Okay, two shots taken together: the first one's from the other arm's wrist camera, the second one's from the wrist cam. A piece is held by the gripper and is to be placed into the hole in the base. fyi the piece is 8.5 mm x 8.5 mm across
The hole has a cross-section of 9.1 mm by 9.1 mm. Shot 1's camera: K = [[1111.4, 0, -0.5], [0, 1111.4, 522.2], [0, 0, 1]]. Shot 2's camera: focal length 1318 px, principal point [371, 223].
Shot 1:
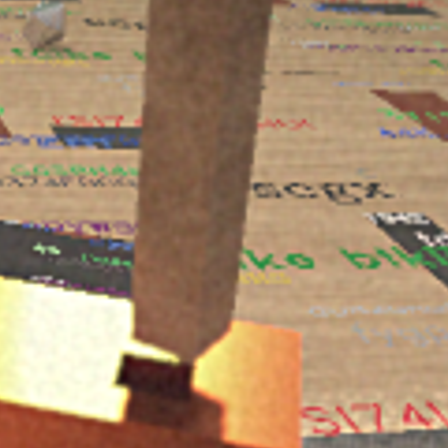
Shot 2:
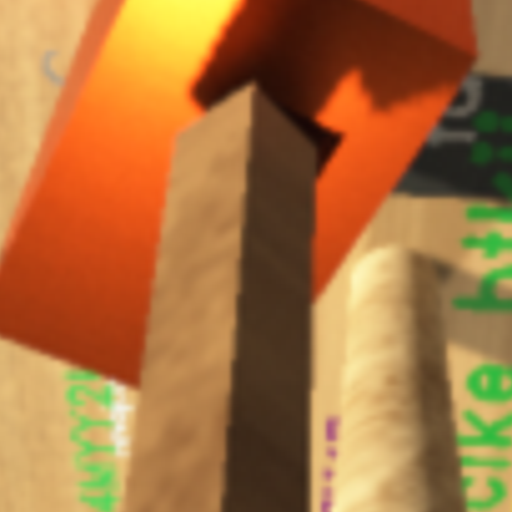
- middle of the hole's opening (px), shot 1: [155, 375]
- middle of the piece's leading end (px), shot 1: [180, 336]
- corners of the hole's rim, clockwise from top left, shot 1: [121, 349], [197, 363], [191, 402], [110, 387]
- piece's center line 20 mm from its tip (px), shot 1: [195, 169]
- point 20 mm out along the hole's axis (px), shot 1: [188, 207]
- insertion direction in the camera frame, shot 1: [-0.09, 0.78, 0.61]
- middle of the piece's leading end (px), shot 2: [246, 140]
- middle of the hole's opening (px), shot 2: [277, 152]
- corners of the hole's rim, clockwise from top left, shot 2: [252, 90], [346, 134], [299, 210], [208, 169]
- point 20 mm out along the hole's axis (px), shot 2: [261, 295]
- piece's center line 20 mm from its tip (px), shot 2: [232, 314]
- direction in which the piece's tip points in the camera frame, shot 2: [-0.02, -0.68, 0.73]
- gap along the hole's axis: 3.5 mm
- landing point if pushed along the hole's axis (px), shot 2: [249, 118]
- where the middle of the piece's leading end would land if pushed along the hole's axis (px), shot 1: [174, 363]
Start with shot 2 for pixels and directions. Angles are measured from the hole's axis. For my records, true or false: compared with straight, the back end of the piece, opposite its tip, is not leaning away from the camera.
False
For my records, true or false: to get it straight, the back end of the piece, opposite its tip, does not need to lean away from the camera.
True
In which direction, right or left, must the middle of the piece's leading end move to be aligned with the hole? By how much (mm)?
2.8 mm right
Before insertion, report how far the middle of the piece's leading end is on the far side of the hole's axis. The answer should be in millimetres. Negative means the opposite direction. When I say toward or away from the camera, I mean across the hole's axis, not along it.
-3.1
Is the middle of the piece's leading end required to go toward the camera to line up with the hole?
no
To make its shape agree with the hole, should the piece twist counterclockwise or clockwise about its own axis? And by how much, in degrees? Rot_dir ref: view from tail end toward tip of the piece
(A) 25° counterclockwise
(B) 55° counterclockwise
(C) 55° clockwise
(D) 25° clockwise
A
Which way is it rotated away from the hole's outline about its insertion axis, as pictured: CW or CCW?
CW
